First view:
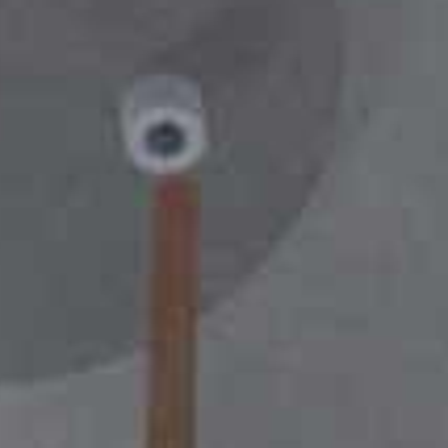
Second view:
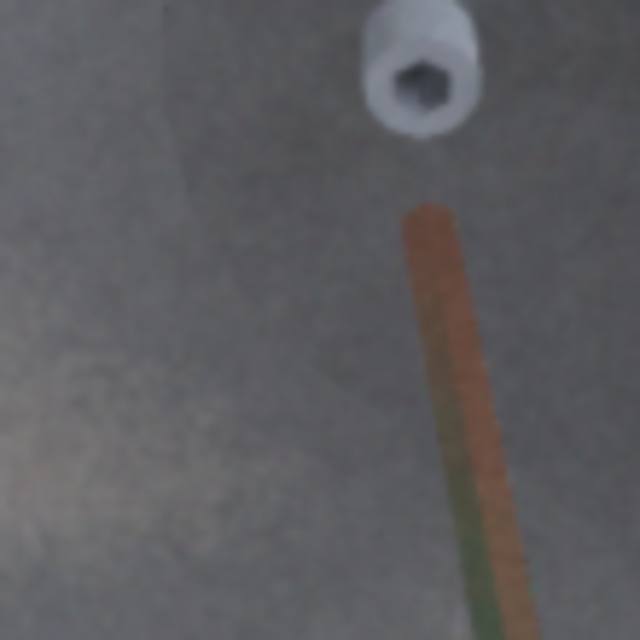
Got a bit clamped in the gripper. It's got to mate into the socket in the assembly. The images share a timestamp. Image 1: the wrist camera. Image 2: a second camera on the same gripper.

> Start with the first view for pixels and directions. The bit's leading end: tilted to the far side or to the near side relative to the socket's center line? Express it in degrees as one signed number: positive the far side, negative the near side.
3
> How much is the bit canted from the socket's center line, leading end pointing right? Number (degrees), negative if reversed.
4
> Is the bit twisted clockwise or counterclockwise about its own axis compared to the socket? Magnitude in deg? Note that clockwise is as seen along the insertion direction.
Can't tell exactly from this view: probably between 8 degrees clockwise and 20 degrees counterclockwise. A closer look or another angle would help.
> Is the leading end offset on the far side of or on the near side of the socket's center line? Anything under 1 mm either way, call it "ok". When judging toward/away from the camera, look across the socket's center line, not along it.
near side
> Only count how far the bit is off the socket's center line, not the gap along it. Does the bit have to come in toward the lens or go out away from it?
out
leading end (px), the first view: (175, 190)
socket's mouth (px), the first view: (165, 139)
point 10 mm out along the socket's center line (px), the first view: (172, 211)
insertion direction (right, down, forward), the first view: [0.03, -0.46, 0.89]
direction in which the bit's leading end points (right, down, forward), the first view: [0.10, -0.42, 0.90]
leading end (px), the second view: (427, 223)
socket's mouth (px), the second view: (422, 87)
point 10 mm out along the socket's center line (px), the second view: (431, 187)
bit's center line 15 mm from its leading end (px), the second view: (462, 405)
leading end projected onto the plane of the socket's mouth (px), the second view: (419, 119)
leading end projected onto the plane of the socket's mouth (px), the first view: (168, 117)
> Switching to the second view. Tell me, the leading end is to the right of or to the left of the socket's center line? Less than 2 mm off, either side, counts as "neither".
neither
